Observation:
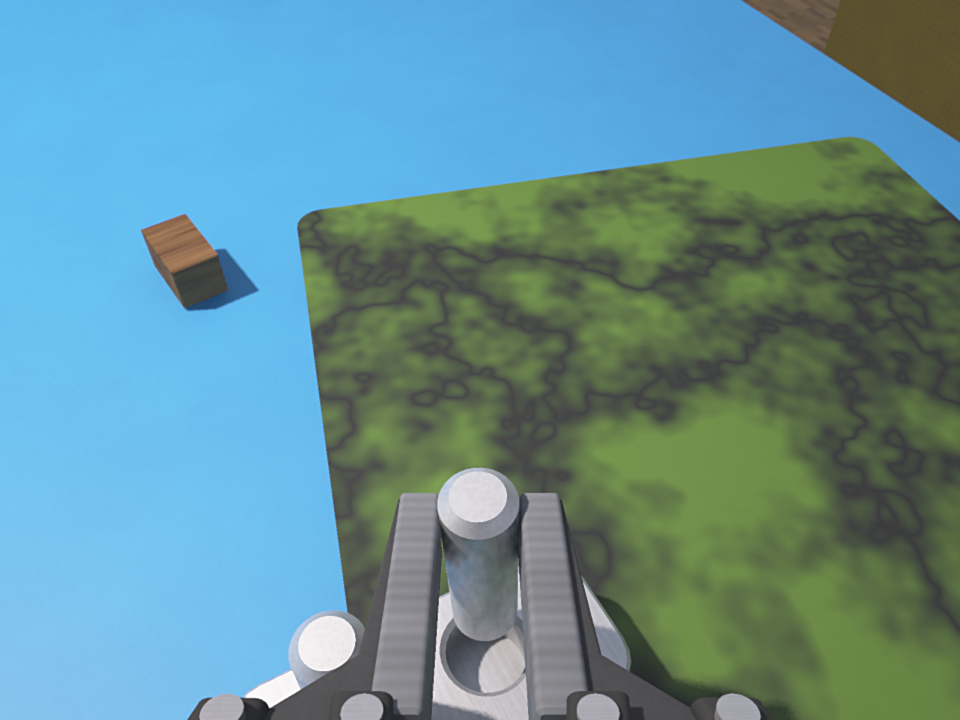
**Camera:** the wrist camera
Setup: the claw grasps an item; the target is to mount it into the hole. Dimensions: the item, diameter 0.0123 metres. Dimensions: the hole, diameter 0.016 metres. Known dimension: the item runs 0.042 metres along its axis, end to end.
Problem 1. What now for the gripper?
Tilt the item's rear end 3.0° away from the viewer, pivoting on its lower end. Move the item 3.4 mm toward the viewer. Then guide it straight in.
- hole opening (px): (486, 648)
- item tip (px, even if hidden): (485, 612)
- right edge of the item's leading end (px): (507, 612)
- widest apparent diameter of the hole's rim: 82 px
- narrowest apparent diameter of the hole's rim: 80 px
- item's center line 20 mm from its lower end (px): (482, 564)
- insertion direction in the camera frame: [0.00, 0.69, 0.72]
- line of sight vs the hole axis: 23.3°
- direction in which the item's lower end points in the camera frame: [0.03, 0.65, 0.76]
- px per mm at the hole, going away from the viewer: 5.1
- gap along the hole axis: 8.3 mm
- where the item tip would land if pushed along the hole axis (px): (485, 631)
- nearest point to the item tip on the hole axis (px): (486, 629)
